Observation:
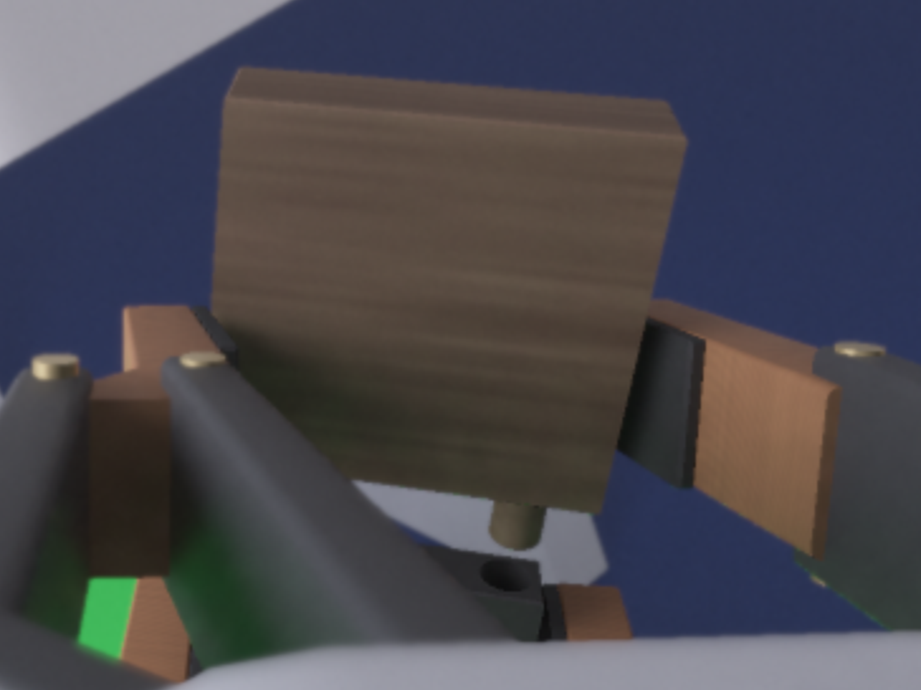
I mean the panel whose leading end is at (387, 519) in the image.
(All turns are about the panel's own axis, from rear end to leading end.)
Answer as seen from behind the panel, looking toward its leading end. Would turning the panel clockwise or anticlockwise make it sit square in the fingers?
anticlockwise
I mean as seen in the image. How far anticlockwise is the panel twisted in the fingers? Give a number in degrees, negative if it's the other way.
-16.6
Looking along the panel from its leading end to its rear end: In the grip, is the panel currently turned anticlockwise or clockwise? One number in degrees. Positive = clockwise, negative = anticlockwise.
-16.6
